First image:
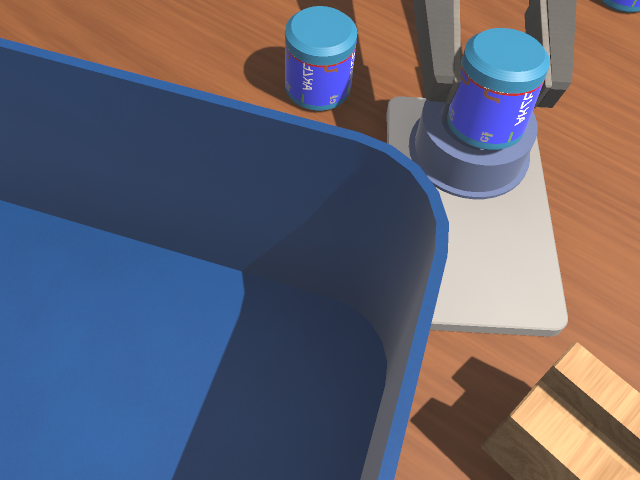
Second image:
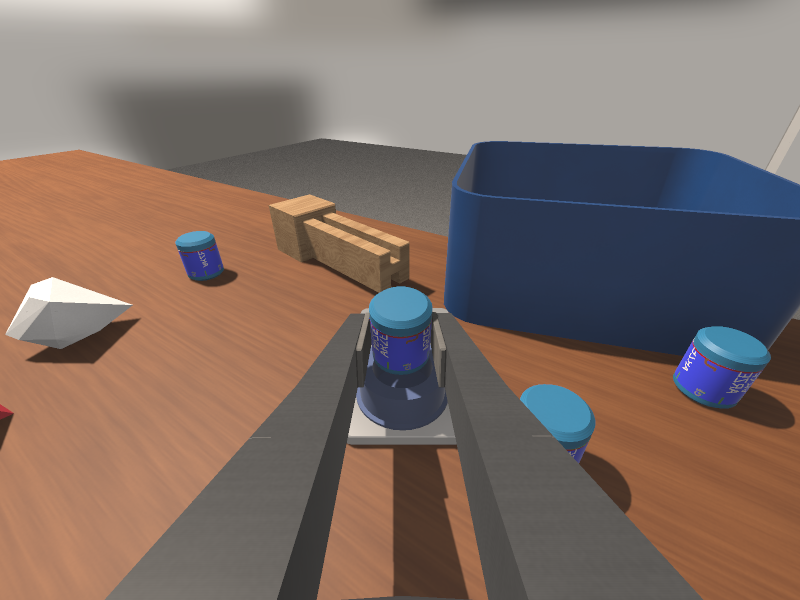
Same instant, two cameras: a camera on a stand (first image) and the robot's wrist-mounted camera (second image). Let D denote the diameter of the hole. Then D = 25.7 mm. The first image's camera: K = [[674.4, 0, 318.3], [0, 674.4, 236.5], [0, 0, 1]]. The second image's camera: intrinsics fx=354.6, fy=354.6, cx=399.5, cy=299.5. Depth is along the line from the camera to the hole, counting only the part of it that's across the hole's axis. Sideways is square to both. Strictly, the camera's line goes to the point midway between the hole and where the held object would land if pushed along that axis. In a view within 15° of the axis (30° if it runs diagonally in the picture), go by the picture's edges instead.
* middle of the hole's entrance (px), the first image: (479, 119)
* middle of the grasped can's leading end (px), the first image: (484, 127)
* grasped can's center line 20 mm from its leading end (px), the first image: (500, 77)
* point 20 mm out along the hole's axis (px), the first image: (496, 75)
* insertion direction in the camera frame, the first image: [-0.04, 0.53, 0.85]
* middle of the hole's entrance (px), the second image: (402, 365)
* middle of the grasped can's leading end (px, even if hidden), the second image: (401, 355)
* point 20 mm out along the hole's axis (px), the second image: (402, 328)
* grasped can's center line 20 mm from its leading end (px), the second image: (400, 321)
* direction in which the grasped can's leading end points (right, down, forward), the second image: [0.01, 0.77, 0.64]
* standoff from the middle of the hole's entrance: 1.7 mm
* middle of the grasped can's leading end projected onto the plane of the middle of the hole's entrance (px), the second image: (401, 358)
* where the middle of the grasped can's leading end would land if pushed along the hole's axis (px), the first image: (482, 130)

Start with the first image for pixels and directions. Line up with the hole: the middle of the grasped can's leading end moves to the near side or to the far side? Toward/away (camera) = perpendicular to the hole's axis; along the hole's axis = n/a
far side

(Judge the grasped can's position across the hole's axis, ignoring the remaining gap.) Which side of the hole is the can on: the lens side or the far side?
the lens side

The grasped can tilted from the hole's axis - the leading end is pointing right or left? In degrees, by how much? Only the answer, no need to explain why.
2° right

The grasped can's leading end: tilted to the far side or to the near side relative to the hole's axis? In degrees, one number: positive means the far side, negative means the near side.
-6

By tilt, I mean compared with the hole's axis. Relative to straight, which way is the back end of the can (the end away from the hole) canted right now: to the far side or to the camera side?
Far side

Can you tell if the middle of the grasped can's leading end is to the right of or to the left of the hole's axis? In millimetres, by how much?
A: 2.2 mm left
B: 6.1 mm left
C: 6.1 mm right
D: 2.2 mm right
D

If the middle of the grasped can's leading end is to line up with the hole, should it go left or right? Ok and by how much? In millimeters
2.2 mm left

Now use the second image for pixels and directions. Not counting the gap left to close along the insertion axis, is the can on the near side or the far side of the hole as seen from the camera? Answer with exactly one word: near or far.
far
